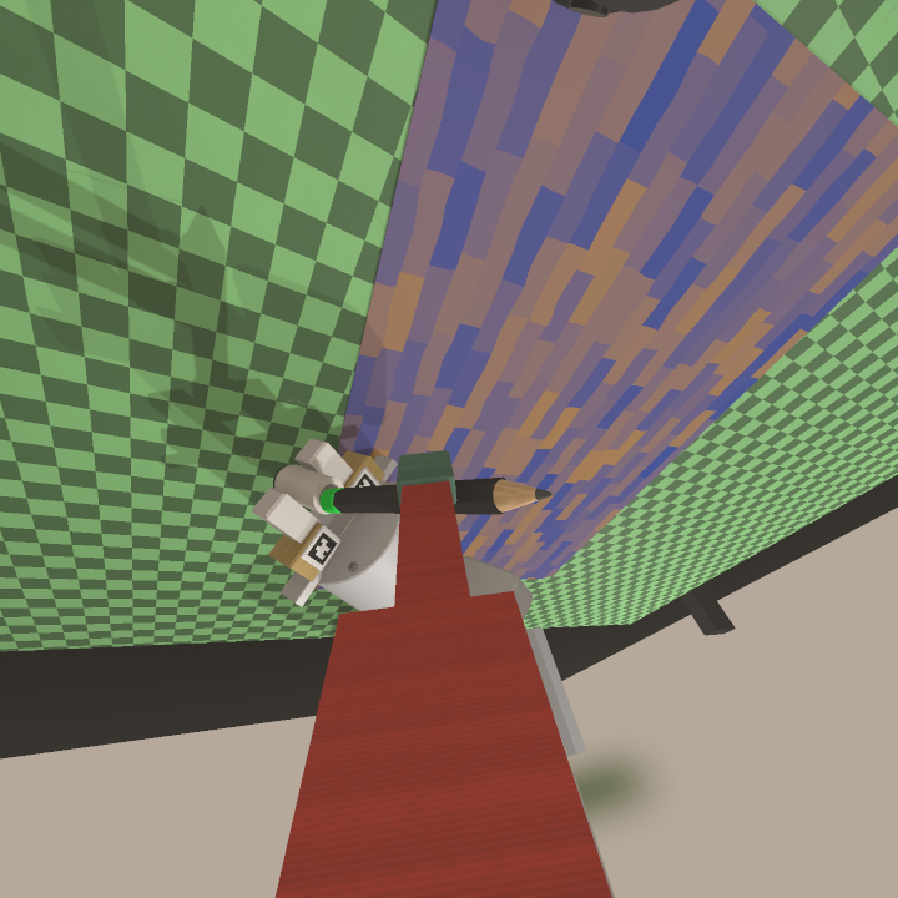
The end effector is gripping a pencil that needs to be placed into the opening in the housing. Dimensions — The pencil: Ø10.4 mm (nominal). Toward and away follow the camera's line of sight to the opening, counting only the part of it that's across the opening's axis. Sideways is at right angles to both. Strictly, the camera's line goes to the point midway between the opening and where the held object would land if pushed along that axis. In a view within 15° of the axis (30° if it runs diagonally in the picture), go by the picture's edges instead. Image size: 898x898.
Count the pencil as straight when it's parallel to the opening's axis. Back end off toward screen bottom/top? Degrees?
Toward screen top, 12°
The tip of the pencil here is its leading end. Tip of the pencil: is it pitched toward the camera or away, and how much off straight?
Away, 12°
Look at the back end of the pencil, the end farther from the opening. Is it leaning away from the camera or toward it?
Toward it
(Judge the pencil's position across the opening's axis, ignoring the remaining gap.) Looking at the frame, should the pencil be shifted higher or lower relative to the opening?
Higher
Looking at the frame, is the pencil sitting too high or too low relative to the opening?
Too low
